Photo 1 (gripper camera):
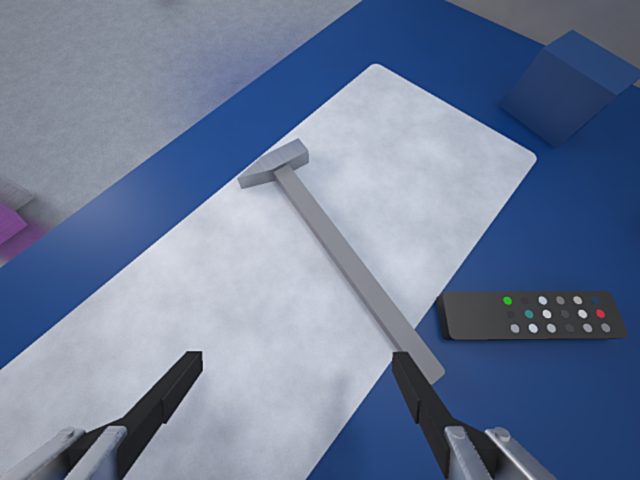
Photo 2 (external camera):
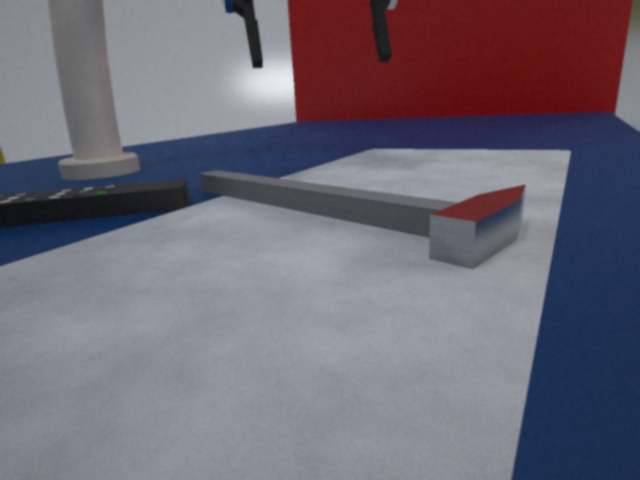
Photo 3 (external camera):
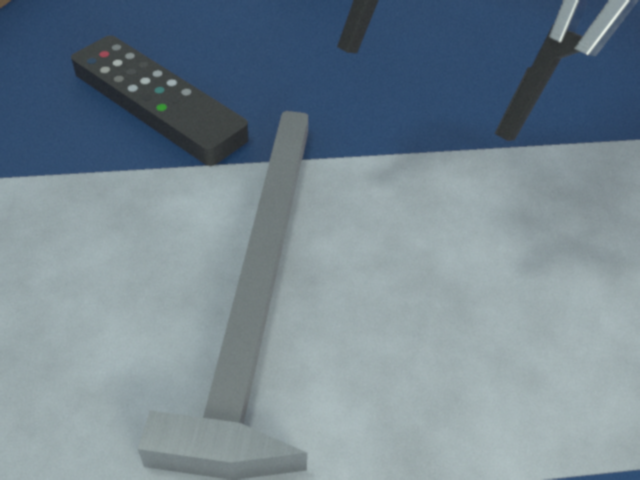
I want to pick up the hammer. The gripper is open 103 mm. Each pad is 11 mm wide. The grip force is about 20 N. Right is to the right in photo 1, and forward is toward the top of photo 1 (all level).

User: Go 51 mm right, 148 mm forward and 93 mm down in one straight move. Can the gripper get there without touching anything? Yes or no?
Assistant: No
